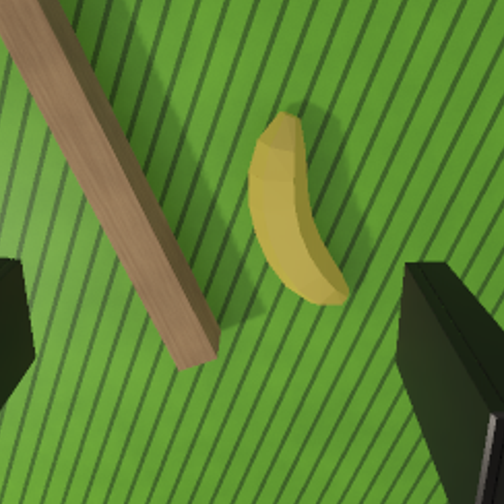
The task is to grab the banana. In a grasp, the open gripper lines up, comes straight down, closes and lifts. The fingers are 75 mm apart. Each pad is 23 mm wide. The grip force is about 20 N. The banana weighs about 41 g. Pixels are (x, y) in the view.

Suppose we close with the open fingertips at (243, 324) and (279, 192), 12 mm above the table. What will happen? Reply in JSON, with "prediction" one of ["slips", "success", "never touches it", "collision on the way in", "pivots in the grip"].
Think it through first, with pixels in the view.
Way in: a finger hits the banana at (294, 203).
Answer: {"prediction": "collision on the way in"}
